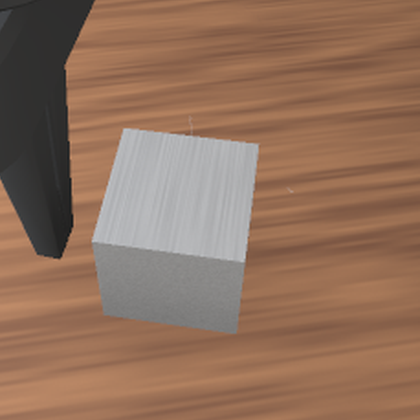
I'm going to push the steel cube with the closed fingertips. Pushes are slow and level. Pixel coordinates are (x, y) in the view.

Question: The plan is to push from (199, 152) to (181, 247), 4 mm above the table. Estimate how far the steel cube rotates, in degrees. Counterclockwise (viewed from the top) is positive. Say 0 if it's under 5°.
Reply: 0
